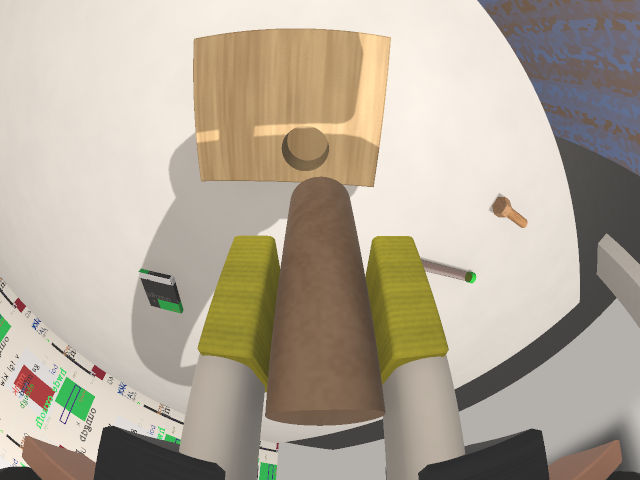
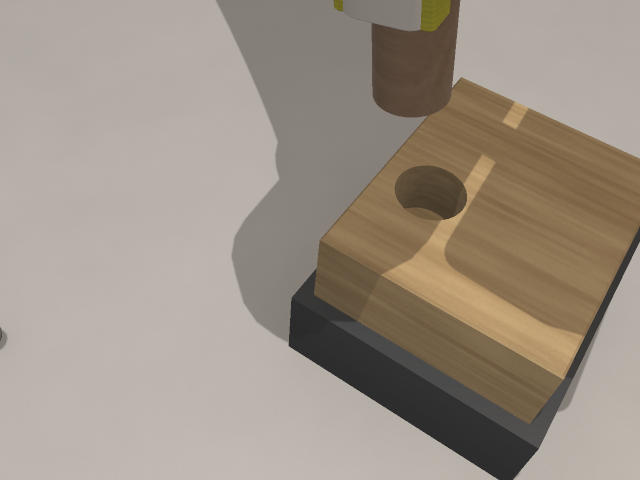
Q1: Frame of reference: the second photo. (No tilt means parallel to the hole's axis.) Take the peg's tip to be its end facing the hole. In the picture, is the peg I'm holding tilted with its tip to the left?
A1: No
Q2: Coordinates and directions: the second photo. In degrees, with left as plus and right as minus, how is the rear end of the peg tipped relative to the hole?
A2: +8°
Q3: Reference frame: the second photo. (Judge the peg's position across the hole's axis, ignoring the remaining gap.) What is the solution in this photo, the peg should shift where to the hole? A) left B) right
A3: B
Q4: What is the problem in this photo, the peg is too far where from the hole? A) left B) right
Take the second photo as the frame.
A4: A
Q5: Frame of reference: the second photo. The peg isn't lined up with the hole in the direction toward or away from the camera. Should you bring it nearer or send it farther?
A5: Farther
